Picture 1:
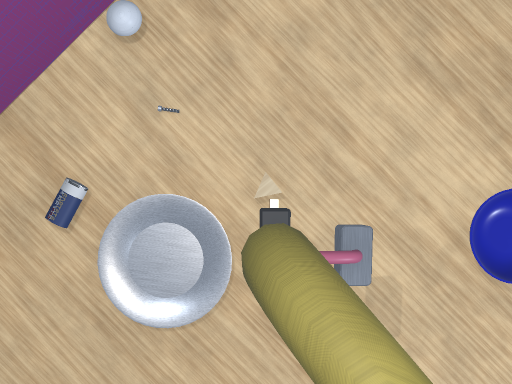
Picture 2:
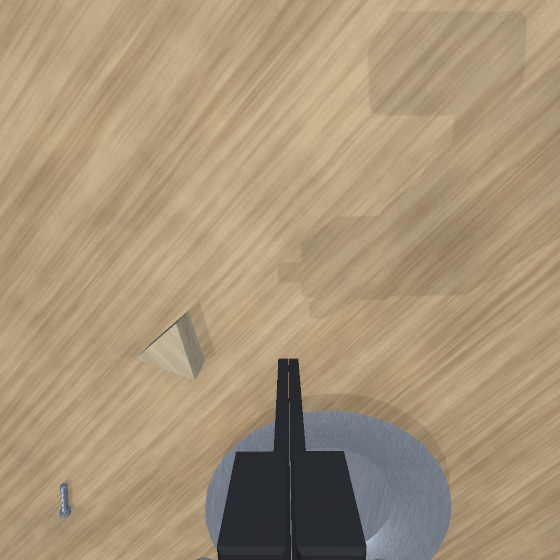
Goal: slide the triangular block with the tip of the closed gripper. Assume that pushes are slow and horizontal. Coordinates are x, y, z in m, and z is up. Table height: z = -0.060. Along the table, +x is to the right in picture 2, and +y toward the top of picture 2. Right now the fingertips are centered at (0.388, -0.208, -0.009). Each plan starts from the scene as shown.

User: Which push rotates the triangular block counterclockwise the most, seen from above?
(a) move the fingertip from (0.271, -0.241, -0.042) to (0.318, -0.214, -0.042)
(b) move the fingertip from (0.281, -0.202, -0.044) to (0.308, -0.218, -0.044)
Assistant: (b)

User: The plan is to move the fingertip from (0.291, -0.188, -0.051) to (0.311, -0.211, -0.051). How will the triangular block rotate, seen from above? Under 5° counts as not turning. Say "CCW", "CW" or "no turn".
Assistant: no turn

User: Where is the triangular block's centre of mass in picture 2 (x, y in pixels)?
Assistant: (175, 346)

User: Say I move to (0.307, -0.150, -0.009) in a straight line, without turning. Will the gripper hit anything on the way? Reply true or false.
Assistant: false

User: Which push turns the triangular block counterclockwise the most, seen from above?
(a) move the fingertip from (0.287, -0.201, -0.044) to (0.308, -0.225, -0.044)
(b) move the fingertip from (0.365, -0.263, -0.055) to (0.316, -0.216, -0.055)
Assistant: (a)

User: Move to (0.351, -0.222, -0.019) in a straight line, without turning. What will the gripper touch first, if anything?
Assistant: Nothing
